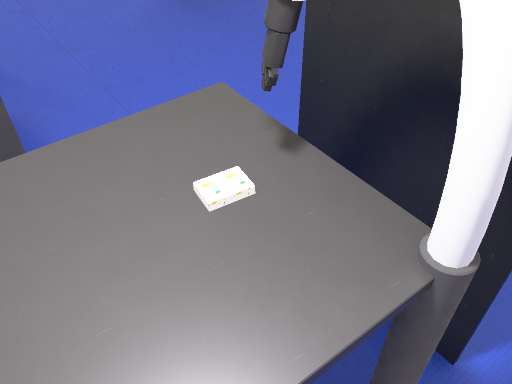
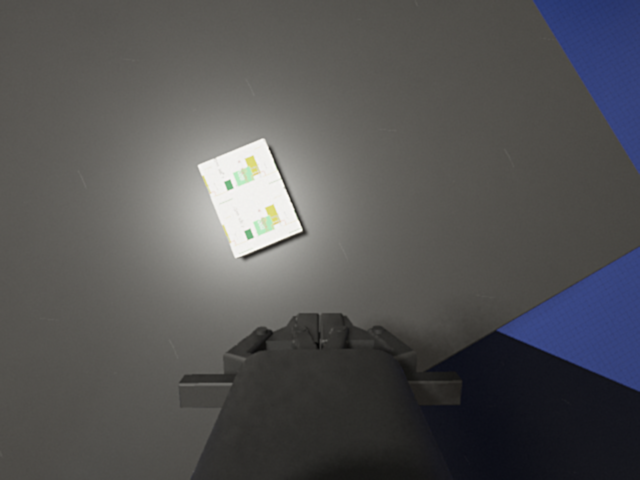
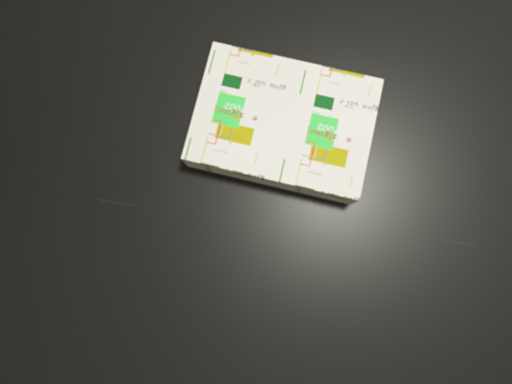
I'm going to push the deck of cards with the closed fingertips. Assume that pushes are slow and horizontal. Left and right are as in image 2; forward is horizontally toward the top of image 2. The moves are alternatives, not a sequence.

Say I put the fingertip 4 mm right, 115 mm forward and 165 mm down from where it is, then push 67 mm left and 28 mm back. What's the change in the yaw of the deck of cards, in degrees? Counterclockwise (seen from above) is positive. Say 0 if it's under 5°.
0

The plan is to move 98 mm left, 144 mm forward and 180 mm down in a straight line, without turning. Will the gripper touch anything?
Yes.

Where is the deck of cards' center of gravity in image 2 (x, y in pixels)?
(251, 199)

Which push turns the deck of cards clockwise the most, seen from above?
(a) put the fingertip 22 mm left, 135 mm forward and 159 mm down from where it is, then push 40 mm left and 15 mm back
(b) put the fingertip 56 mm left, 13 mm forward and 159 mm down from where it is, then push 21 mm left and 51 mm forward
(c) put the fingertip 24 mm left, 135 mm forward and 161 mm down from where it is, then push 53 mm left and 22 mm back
(b)
